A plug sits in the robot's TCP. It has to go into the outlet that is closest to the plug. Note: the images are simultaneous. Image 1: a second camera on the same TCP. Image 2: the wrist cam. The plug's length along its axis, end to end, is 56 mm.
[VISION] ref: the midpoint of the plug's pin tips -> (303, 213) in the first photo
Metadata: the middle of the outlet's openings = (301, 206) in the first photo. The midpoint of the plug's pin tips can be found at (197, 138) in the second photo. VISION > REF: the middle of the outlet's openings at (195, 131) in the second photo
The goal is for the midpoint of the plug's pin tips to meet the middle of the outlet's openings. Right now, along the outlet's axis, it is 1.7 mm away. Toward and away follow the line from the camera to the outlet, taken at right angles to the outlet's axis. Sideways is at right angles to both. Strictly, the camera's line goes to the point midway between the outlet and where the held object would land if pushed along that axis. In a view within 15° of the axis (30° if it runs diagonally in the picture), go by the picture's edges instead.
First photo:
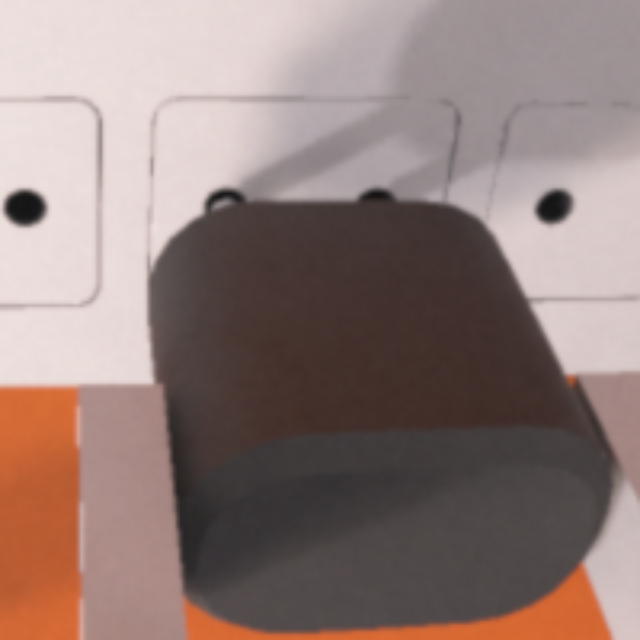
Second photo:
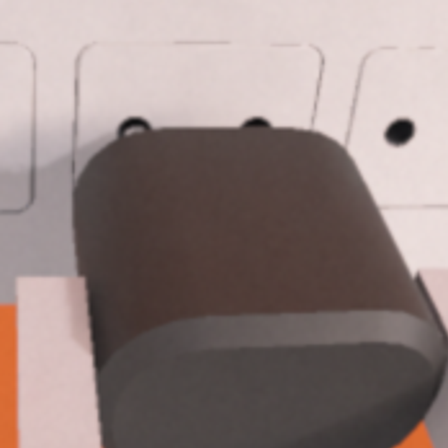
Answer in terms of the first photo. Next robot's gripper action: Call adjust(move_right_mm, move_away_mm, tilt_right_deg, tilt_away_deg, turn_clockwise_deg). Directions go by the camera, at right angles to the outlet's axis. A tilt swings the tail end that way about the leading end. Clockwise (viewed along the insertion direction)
adjust(0.0, 0.1, 0, 0, 0)
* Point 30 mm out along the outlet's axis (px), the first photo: (347, 358)
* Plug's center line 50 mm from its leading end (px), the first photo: (389, 507)
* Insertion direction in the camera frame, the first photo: [-0.01, -0.57, 0.82]
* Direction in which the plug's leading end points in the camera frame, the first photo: [-0.01, -0.57, 0.82]
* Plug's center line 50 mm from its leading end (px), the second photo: (267, 376)
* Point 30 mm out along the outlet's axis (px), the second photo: (232, 254)
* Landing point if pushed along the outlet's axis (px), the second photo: (195, 132)
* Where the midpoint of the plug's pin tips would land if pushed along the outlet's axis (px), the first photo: (300, 205)
